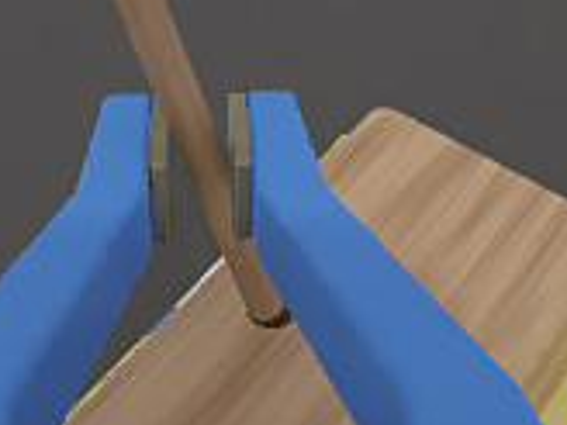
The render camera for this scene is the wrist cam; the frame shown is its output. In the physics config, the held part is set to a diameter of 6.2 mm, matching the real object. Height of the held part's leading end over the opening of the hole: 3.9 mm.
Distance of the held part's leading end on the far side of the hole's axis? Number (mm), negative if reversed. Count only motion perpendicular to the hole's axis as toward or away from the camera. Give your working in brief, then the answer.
Tip at [265, 304], hole at [270, 306]
Gap along the axis ≈ 3.9 mm
Pushed straight in, it lands at [265, 318]
Its miss has a component of 12.8 px to the near side
Scale that way ≈ 5.14 px/mm
Offset = 12.8 / 5.14 = 2.5 mm
Final answer: -2.5
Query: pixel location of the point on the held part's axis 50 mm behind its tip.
[175, 86]
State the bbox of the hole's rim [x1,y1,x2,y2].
[246, 286, 294, 327]
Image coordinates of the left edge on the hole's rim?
[246, 305]
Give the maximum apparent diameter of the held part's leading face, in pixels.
38 px
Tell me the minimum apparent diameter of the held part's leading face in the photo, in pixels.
30 px
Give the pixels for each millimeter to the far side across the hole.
5.1
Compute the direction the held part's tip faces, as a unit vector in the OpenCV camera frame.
[0.29, 0.76, 0.59]
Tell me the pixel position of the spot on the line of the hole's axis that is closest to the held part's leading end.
[271, 292]
